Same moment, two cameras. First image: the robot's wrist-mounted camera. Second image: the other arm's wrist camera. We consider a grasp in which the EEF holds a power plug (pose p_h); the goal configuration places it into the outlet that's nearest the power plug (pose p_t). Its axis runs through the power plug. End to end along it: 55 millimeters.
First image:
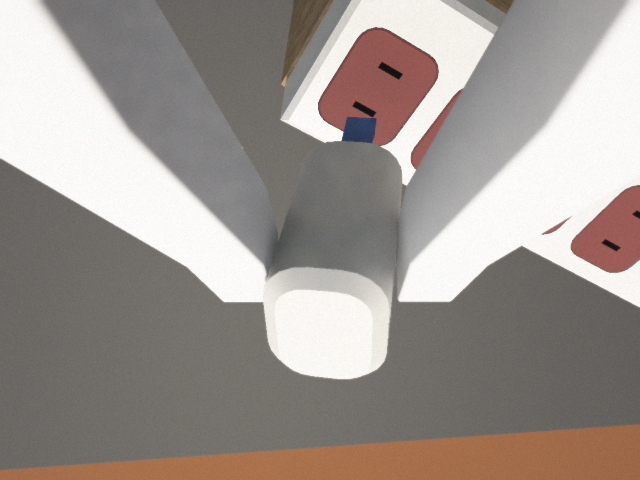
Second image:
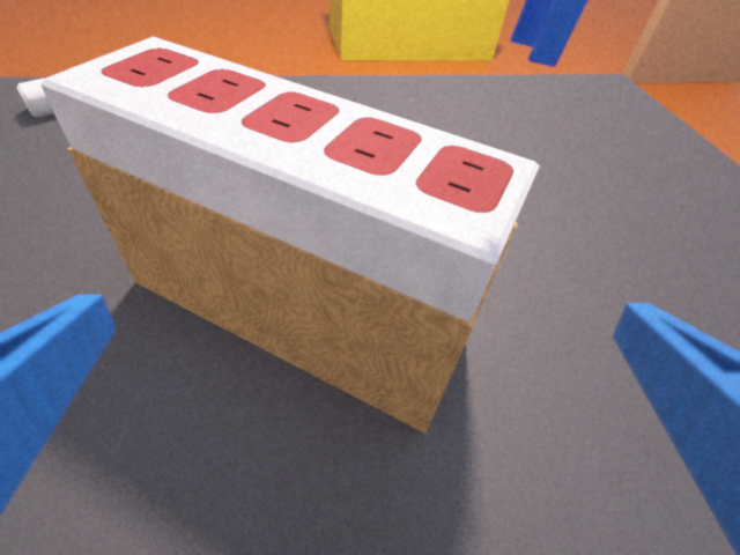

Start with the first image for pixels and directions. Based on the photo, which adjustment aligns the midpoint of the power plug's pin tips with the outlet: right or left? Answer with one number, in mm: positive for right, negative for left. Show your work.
Tip at [361, 145], outlet at [377, 90]
Gap along the axis ≈ 35.9 mm
Pushed straight in, it lands at [356, 78]
Its miss has a component of 19.1 px left
Scale that way ≈ 3.79 px/mm
Offset = 19.1 / 3.79 = 5.0 mm
Answer: 5.0
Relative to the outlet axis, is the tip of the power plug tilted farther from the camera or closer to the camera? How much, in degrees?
closer, 2°
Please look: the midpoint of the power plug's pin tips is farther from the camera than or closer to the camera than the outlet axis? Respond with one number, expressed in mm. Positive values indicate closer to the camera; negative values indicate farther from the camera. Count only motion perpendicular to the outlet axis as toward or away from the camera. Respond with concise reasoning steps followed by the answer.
The first image: tip at [361, 145], outlet at [377, 90]
The second image: tip at [531, 53], outlet at [466, 176]
Let g be the gap along the axis, d the offset away from the first image's camera, and s the offset to the right in the first image
s ≈ -5.0 mm
In the first image it looks 11.1 mm out along the axis: 0.42 g + 0.91 d + 0.03 s = 11.1
In the second image it looks 29.5 mm out along the axis: 0.84 g + 0.48 d - 0.26 s = 29.5
Solving: g = 36.0 mm, d = -4.3 mm
Answer: 4.3
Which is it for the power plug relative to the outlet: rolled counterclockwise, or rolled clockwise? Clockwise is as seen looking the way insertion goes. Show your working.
Across its tip, its midline runs from [347, 144] to [375, 146]
Matched to the outlet, that would run from [349, 138] to [373, 152]
So it's rolled about 31° counterclockwise
Answer: counterclockwise
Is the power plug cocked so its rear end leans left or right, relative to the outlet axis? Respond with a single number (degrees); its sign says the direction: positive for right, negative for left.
-8
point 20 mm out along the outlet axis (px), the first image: [381, 125]
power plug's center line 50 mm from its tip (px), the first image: [328, 312]
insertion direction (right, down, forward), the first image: [0.02, -0.61, 0.79]
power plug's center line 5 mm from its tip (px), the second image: [541, 30]
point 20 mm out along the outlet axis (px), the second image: [485, 111]
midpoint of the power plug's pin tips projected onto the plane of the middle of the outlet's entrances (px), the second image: [487, 183]
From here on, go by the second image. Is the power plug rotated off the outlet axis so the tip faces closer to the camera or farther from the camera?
closer
